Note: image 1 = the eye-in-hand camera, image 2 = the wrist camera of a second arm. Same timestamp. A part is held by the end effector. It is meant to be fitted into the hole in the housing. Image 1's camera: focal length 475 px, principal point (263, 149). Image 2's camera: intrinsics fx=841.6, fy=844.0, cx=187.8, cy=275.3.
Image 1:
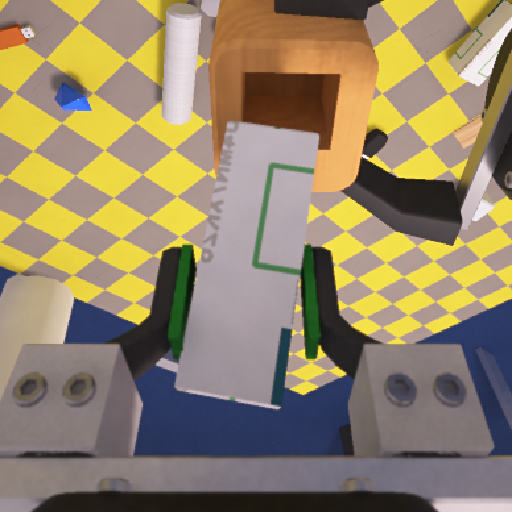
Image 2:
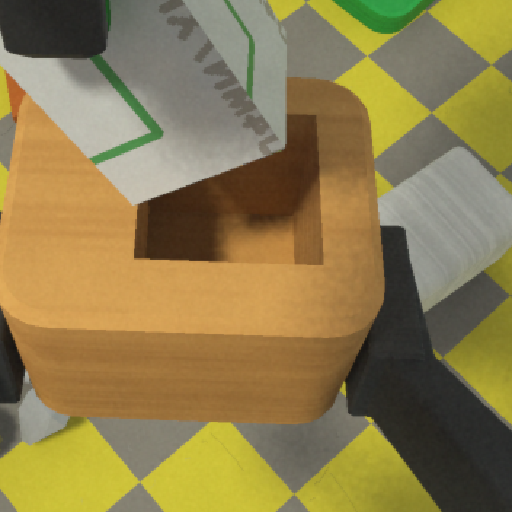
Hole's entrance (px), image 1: (288, 113)
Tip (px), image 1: (273, 140)
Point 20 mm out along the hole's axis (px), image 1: (292, 163)
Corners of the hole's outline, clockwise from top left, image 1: (241, 72), (341, 74), (330, 150), (242, 148)
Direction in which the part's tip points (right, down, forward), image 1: [0.16, -0.94, 0.29]
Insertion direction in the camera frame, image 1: [0.00, -0.64, 0.77]
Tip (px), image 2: (213, 121)
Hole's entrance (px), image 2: (229, 183)
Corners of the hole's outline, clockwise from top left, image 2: (144, 108), (316, 115), (323, 265), (133, 258)
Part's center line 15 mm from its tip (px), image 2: (149, 37)
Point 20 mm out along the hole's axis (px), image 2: (239, 84)
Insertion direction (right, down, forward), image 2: [-0.02, 0.48, 0.88]
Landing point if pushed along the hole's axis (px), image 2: (210, 158)
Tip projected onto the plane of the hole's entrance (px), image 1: (273, 121)
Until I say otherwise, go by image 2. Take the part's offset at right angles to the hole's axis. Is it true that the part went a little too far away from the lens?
Yes
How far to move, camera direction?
3.8 mm toward the camera.
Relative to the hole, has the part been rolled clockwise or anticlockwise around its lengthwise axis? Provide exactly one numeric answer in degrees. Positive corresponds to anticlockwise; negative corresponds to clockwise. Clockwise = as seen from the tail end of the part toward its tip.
0
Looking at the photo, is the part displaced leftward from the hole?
Yes
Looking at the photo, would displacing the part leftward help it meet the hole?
No
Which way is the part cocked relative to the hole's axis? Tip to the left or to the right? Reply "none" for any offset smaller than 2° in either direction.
Right
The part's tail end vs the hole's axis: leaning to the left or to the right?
Left
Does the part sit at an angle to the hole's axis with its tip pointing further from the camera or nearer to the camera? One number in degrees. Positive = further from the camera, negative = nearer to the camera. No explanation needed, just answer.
-8
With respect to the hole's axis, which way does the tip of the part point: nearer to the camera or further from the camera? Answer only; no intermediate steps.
Nearer
